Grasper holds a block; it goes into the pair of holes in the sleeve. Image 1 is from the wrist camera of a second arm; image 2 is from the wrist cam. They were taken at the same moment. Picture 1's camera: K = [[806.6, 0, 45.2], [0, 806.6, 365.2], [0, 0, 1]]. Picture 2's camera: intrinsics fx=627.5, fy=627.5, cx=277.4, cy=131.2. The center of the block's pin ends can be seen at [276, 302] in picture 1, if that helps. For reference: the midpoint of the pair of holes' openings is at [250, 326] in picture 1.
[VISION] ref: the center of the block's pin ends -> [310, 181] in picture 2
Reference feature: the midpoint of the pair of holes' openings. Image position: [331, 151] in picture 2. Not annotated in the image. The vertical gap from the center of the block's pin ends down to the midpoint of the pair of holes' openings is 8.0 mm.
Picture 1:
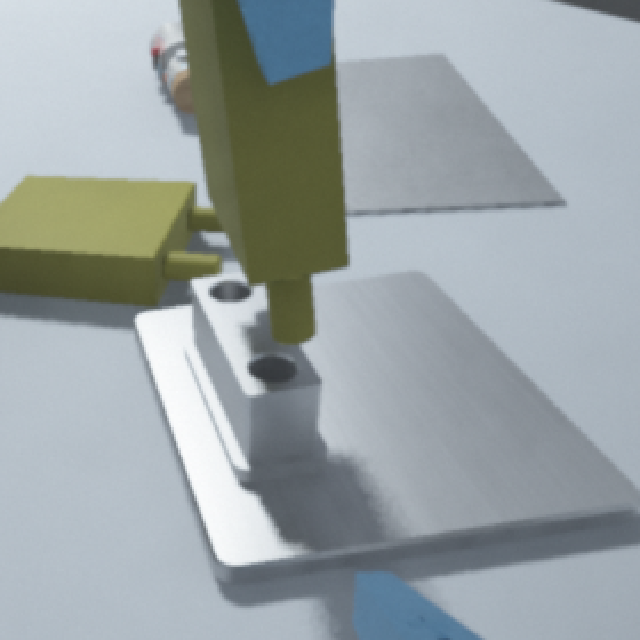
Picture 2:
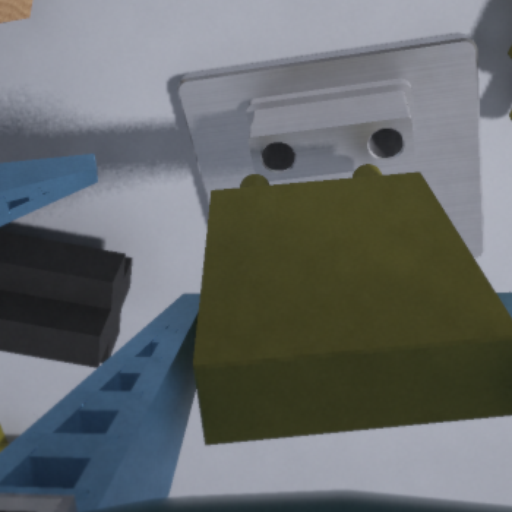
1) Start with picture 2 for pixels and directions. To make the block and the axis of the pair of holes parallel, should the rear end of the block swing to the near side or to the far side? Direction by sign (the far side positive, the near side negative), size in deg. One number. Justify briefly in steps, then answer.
If it were straight, the block would be seen about 33° from end-on
It's seen about 26° from end-on
Its rear end leans 33 - 26 = 7° to the near side, so its leading end points to the far side
Final answer: 7

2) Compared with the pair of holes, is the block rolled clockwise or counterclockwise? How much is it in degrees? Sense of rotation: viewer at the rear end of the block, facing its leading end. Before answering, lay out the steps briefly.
Across its leading end, its midline runs from [240, 187] to [380, 175]
Matched to the pair of holes, that would run from [241, 194] to [380, 168]
So it's rolled about 6° clockwise
Final answer: Clockwise, 6°

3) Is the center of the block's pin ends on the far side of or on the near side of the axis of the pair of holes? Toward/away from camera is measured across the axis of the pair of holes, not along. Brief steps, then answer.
Picture 2: leading end at [310, 181], pair of holes at [331, 151]
Picture 1: leading end at [276, 302], pair of holes at [250, 326]
Let g be the gap along the axis, d the offset away from picture 2's camera, and s the offset to the right in picture 2
s ≈ -4.9 mm
In picture 2 it looks 7.1 mm out along the axis: 0.5 g + 0.87 d + 0.03 s = 7.1
In picture 1 it looks 4.3 mm out along the axis: 0.83 g + 0.08 d + 0.55 s = 4.3
Solving: g = 8.1 mm, d = 3.7 mm
Final answer: Far side

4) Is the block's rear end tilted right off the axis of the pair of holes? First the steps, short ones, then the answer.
Leading end at [310, 181]
50 mm back along its center line: [342, 315]
If it were straight, that would be at [305, 344]
The difference has a component of 36.7 px right
At about 6.12 px/mm, that's 36.7 / 6.12 = 6.0 mm
Its rear end leans asin(6.0 / 50) = 7° that way, so its leading end points left
Final answer: Yes

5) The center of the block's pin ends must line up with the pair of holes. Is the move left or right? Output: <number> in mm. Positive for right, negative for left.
4.9

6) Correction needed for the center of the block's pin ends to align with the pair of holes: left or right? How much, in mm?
Right, 4.9 mm
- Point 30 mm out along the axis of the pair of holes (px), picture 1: [253, 175]
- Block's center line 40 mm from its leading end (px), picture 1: [249, 68]
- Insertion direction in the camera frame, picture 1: [0.13, 0.80, 0.58]
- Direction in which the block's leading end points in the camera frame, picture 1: [0.24, 0.86, 0.46]
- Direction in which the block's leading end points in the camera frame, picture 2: [-0.05, -0.36, 0.93]
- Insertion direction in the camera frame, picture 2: [0.07, -0.47, 0.88]
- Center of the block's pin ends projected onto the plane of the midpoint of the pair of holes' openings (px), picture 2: [311, 163]
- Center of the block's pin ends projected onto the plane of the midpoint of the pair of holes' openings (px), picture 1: [275, 340]
